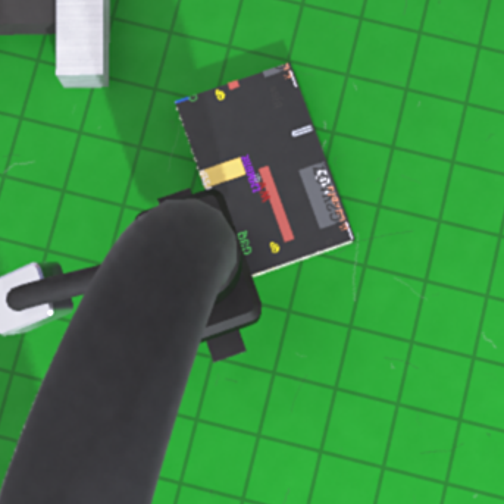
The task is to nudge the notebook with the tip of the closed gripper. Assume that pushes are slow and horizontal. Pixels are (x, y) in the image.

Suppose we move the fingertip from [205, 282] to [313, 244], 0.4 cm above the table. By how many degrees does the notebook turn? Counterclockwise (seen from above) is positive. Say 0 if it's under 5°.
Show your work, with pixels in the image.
In the image, it goes mostly right.
The center of mass is at [264, 171].
The push's line passes below the center of mass.
Pushing right, below the center of mass, turns it counterclockwise.
Answer: 36
